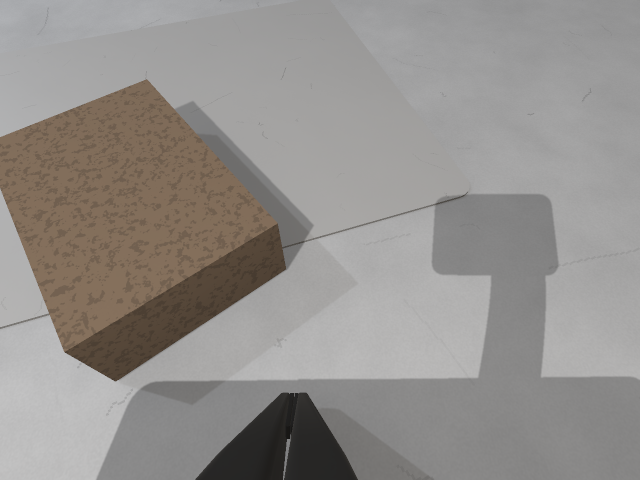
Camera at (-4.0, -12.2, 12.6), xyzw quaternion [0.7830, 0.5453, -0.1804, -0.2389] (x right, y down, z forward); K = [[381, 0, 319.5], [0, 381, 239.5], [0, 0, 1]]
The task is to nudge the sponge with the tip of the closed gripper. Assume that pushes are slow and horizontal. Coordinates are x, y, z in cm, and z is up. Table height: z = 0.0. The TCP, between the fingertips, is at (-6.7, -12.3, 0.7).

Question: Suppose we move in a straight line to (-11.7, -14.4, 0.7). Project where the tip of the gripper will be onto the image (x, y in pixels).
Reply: (195, 282)

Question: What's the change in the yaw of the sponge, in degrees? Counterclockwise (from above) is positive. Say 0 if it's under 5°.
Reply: 0

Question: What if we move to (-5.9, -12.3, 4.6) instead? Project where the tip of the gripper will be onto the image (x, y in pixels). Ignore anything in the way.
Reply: (292, 394)
